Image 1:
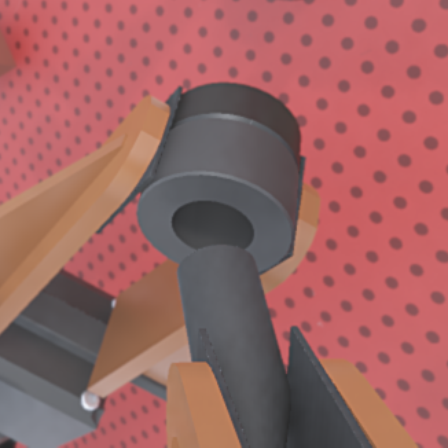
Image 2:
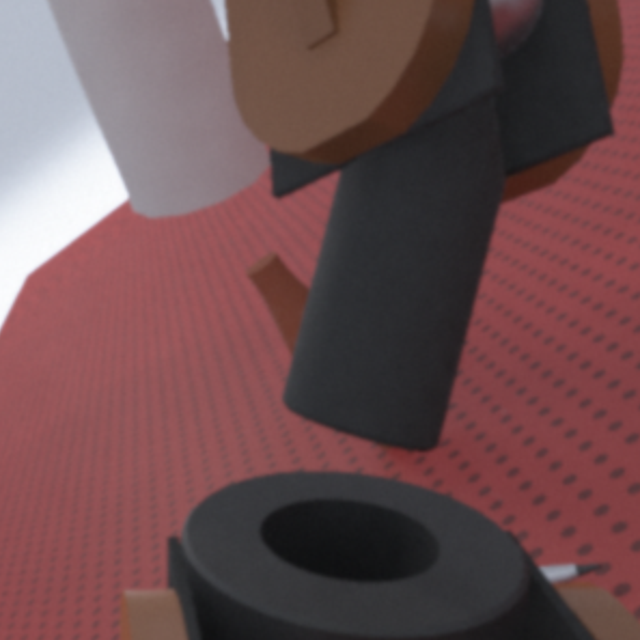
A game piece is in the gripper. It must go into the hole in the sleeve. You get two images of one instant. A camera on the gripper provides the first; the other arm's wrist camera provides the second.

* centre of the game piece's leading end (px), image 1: [215, 267]
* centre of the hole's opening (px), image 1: [212, 228]
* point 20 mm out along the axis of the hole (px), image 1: [191, 335]
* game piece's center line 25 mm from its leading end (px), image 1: [252, 431]
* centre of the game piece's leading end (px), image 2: [356, 427]
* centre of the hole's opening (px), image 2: [347, 537]
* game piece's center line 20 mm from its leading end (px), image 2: [420, 177]
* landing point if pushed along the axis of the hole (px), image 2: [354, 526]
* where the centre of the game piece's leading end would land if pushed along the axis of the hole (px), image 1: [222, 226]

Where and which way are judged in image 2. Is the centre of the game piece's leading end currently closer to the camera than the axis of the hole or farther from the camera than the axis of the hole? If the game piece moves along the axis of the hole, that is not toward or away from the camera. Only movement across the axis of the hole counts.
farther

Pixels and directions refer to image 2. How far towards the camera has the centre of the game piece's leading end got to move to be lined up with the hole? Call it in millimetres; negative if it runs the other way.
1.9

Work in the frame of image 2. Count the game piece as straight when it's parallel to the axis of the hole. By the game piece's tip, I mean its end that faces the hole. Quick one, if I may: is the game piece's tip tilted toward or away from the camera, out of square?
Toward

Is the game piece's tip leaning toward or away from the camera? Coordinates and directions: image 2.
It's leaning toward the camera.

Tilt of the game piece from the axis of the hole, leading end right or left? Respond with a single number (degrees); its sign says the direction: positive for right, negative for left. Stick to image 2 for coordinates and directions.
-12

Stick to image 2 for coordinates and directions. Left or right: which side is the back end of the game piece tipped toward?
Right
